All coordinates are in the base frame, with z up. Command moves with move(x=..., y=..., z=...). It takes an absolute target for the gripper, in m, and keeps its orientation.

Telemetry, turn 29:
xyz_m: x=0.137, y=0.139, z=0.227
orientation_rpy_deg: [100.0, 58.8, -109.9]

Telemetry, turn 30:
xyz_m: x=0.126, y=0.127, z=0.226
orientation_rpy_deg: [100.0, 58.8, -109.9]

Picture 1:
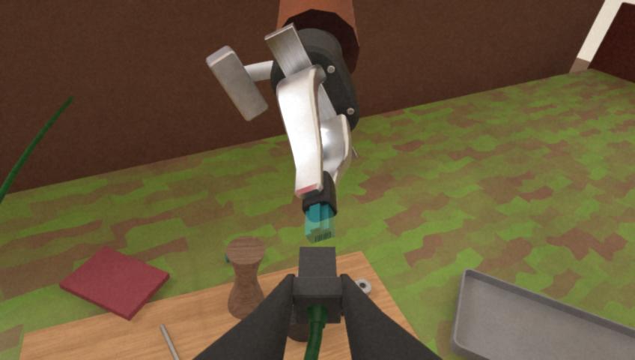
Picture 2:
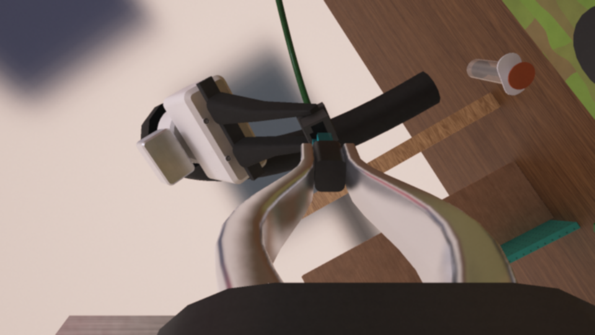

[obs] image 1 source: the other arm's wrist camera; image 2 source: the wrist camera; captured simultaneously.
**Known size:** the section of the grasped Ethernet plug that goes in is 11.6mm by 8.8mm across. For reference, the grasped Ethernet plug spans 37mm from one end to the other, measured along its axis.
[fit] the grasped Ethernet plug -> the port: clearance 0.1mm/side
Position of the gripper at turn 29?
x=0.137, y=0.139, z=0.227
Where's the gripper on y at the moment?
0.127
